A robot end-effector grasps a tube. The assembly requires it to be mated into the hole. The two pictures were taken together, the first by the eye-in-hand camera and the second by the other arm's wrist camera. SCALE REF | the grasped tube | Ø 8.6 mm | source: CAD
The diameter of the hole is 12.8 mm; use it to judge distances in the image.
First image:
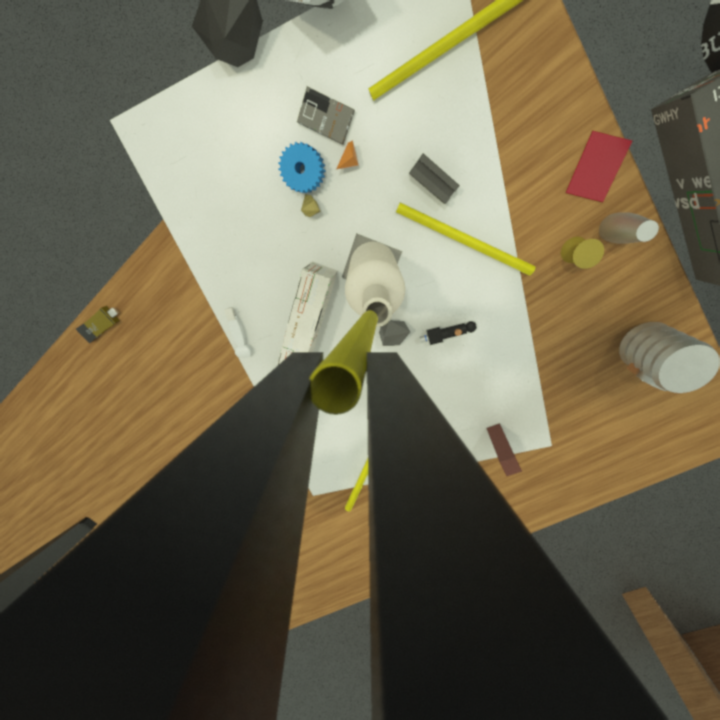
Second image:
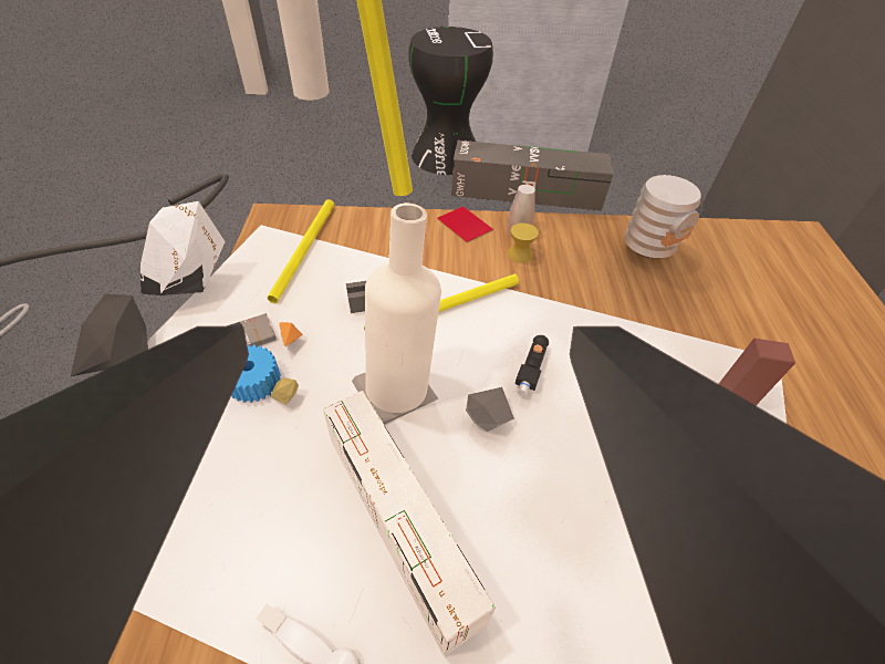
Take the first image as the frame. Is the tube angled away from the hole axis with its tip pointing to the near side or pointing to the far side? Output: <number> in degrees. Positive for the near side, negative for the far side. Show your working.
Tip at (369, 318)
50 mm back along its center line: (363, 330)
If it were straight, that would be at (370, 361)
The difference has a component of 30.0 px to the near side
At about 2.39 px/mm, that's 30.0 / 2.39 = 12.6 mm
Its back end leans asin(12.6 / 50) = 15° that way, so its tip points to the far side
Answer: -15

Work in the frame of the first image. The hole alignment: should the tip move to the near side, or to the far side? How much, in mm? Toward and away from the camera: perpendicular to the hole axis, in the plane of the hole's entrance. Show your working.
The first image: tip at (369, 318), hole at (377, 312)
The second image: tip at (403, 191), hole at (409, 212)
Let g be the gap along the axis, d the offset away from the first image's camera, and s the offset to the right in the first image
s ≈ -4.2 mm
In the first image it looks 2.8 mm out along the axis: 0.32 g + 0.95 d + 0.03 s = 2.8
In the second image it looks 8.7 mm out along the axis: 0.84 g - 0.31 d + 0.44 s = 8.7
Solving: g = 12.2 mm, d = -1.0 mm
Answer: 1.0 mm to the far side

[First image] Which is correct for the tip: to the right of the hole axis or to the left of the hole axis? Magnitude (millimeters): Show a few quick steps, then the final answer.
Tip at (369, 318), hole at (377, 312)
Gap along the axis ≈ 12.2 mm
Pushed straight in, it lands at (369, 311)
Its miss has a component of 7.7 px left
Scale that way ≈ 1.82 px/mm
Offset = 7.7 / 1.82 = 4.2 mm
Answer: 4.2 mm left

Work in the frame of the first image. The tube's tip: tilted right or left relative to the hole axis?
right

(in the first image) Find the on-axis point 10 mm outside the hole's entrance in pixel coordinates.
(377, 318)

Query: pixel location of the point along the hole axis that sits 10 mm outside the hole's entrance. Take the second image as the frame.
(410, 193)

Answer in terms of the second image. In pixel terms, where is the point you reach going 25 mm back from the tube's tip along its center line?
(392, 134)

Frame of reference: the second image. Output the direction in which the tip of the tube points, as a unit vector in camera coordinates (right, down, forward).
[0.13, 0.76, 0.64]

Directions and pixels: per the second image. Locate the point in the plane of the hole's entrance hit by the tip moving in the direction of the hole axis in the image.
(401, 215)

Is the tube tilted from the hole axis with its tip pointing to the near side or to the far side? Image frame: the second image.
near side

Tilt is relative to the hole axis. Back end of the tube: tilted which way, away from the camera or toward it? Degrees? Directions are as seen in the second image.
Away from the camera, 7°
